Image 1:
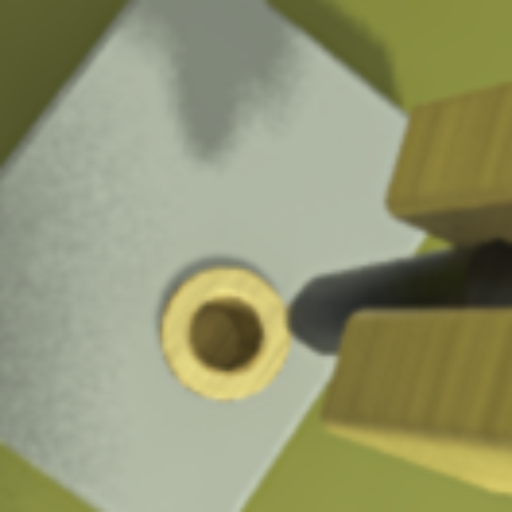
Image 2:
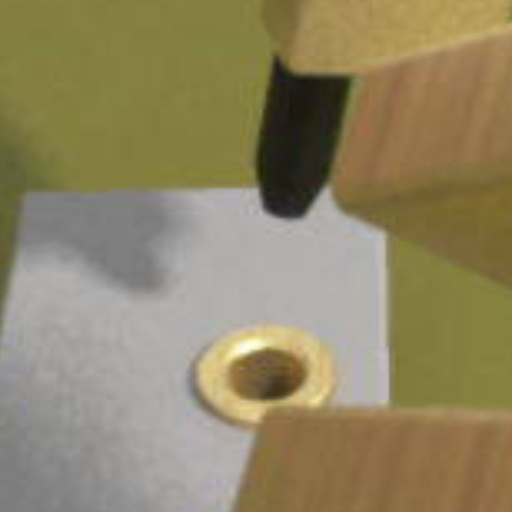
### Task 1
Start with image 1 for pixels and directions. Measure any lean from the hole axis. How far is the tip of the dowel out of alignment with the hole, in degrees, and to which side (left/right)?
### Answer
15 degrees, left
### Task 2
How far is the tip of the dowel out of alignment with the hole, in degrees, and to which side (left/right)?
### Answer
15 degrees, left
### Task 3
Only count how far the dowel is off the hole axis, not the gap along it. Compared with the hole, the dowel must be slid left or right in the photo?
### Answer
Left
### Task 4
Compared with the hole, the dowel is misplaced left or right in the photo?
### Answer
Right
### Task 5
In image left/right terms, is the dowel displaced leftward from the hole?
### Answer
No
